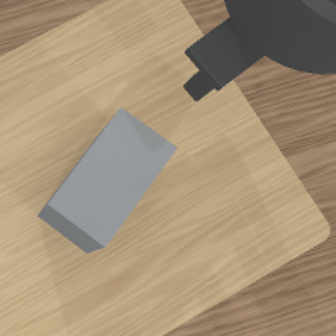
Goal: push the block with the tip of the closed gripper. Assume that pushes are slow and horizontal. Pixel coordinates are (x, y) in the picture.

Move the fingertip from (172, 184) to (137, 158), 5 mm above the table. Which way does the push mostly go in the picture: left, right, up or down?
left

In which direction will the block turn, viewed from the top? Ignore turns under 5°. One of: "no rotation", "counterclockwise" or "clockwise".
counterclockwise
